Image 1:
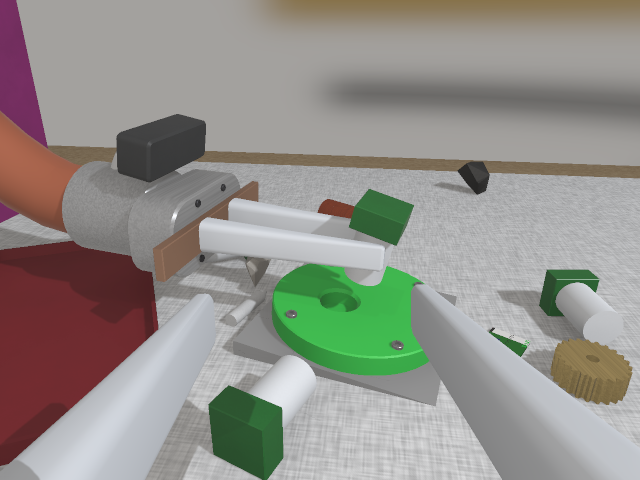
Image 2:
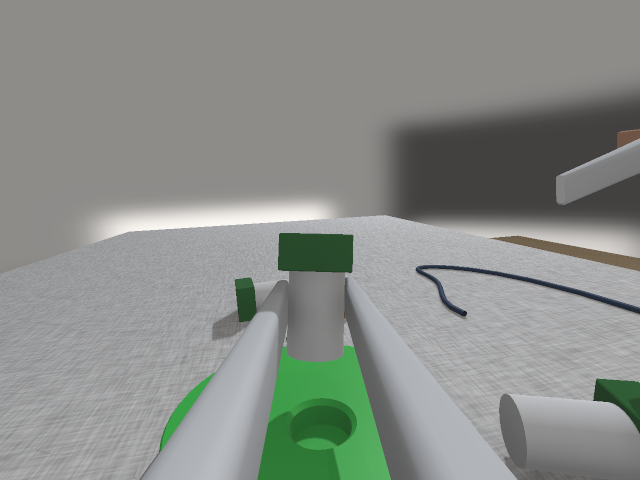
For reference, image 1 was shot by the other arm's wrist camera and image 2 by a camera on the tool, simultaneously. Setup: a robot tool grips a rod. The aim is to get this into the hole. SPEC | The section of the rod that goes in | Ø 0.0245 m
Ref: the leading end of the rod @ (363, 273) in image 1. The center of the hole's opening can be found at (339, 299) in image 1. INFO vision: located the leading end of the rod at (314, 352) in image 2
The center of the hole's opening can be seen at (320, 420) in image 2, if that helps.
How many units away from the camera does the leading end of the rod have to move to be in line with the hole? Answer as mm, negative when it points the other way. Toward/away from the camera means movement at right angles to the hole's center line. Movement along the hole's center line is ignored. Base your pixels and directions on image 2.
-13.2
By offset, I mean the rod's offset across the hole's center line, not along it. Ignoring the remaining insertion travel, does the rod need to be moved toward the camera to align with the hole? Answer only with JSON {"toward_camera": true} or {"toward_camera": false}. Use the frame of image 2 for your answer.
{"toward_camera": true}
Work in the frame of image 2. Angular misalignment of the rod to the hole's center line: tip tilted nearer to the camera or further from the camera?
Nearer
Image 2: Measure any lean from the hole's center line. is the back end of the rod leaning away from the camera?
yes
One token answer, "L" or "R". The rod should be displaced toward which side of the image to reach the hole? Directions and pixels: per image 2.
R
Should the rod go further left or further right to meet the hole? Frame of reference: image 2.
right
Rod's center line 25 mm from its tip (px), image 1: (373, 241)
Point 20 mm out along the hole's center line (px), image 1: (342, 273)
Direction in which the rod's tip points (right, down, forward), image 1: [-0.22, 0.84, 0.49]
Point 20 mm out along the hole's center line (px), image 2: (318, 372)
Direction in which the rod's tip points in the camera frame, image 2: [-0.03, 1.00, -0.06]
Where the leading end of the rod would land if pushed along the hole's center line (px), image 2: (316, 400)
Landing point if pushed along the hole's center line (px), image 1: (358, 303)
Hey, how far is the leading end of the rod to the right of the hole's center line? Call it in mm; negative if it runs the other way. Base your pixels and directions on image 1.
+13.2
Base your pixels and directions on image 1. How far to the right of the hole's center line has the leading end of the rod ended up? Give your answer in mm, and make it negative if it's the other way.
+13.2
